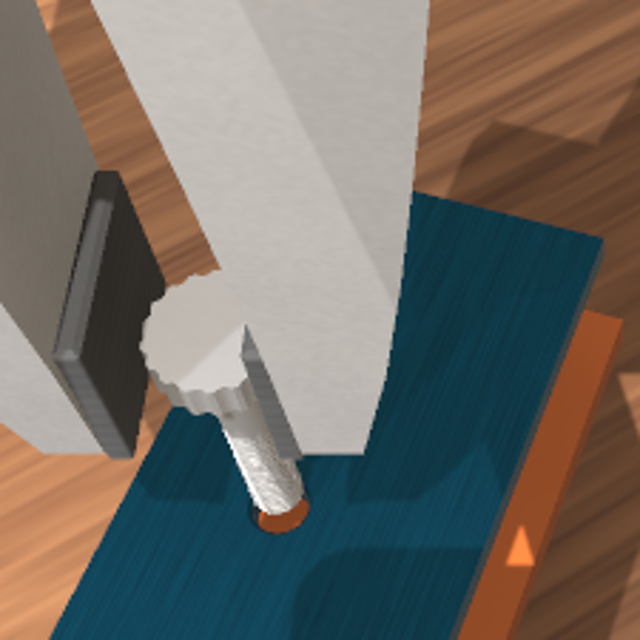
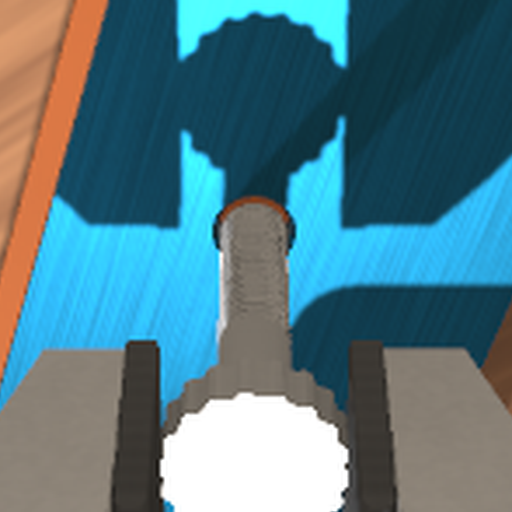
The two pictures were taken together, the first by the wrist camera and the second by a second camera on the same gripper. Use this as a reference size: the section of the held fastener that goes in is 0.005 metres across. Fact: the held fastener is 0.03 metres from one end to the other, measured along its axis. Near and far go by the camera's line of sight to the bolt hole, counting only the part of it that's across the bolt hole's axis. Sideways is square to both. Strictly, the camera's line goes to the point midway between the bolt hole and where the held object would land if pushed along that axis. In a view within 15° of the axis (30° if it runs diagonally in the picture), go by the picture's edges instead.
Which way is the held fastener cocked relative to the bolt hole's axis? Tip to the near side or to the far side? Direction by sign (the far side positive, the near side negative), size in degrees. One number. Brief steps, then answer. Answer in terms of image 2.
Tip at [254, 231]
20 mm back along its center line: [254, 385]
If it were straight, that would be at [254, 385]
The difference has a component of 0.0 px to the far side
At about 12.6 px/mm, that's 0.0 / 12.6 = 0.0 mm
Its tail end leans asin(0.0 / 20) = 0° that way
=> 0

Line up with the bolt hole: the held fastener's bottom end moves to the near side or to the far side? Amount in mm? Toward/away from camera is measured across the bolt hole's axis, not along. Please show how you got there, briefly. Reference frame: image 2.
Image 2: tip at [254, 231], bolt hole at [254, 232]
Image 1: tip at [278, 492], bolt hole at [279, 505]
Let g be the gap along the axis, d the offset away from image 2's camera, and s the offset to the right in image 2
s ≈ 0.0 mm
In image 2 it looks -0.1 mm out along the axis: 0.5 g + 0.86 d = -0.1
In image 1 it looks 1.2 mm out along the axis: 0.48 g - 0.79 d - 0.38 s = 1.2
Solving: g = 1.2 mm, d = -0.8 mm
=> 0.8 mm to the far side
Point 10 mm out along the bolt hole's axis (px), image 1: [260, 457]
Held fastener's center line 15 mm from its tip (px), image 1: [248, 416]
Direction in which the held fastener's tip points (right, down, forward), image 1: [0.00, 0.55, 0.84]
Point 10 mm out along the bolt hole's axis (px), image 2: [254, 303]
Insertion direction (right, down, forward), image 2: [0.00, -0.57, 0.82]
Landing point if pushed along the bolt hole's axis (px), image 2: [254, 222]
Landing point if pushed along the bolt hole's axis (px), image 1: [280, 497]

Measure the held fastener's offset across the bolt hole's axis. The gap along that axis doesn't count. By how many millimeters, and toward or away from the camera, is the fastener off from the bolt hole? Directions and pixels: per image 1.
0.7 mm away from the camera.

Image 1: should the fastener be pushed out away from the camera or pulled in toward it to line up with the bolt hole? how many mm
pulled in toward the camera, 0.7 mm
